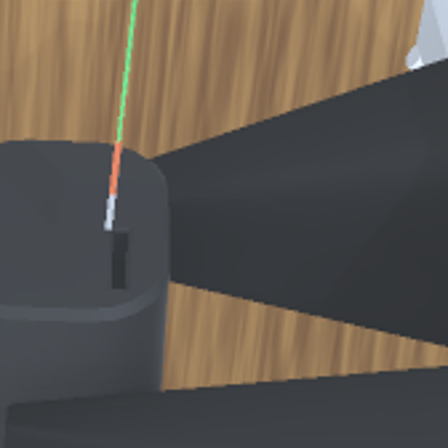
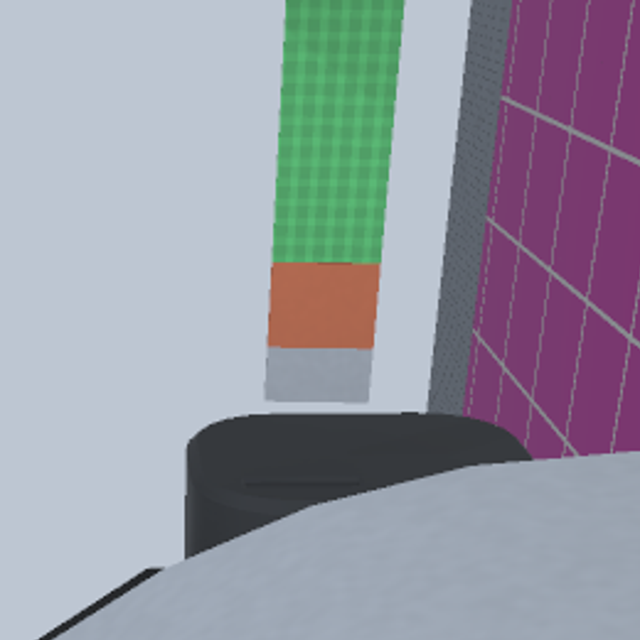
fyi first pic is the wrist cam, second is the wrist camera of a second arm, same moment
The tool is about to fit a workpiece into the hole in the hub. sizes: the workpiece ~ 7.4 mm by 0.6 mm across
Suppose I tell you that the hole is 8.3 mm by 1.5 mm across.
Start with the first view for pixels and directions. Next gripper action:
Tilt the workpiece's rear end 3.2° to the left, pivoting on its leading end. Twist it 3.3° anticlockwise, as seen from its rear end. Move the workpiece 1.1 mm to the right and 0.8 mm nearer to the camera. Then slide it straight in.
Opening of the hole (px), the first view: [120, 257]
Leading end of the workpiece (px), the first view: [111, 204]
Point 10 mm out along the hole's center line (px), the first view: [124, 173]
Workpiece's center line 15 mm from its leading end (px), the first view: [126, 72]
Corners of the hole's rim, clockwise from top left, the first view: [113, 228], [128, 229], [127, 287], [111, 286]
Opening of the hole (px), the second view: [302, 481]
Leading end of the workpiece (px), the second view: [316, 400]
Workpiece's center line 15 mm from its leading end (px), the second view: [331, 187]
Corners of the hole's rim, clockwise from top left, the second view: [245, 478], [357, 477], [360, 484], [246, 485]
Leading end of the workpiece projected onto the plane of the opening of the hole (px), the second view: [311, 476]
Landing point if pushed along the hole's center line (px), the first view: [109, 251]
